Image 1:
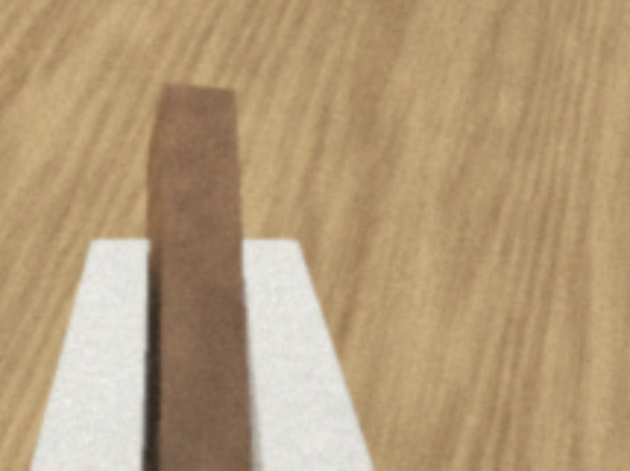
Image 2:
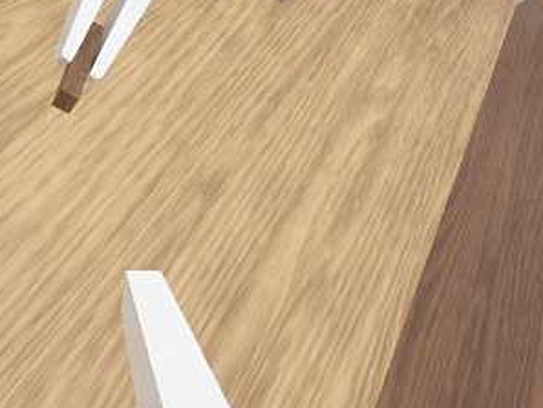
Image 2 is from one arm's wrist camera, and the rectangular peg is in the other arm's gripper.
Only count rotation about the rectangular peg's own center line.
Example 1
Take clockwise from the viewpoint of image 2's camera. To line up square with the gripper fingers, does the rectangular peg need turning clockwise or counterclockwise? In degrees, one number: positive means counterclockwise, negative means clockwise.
-9
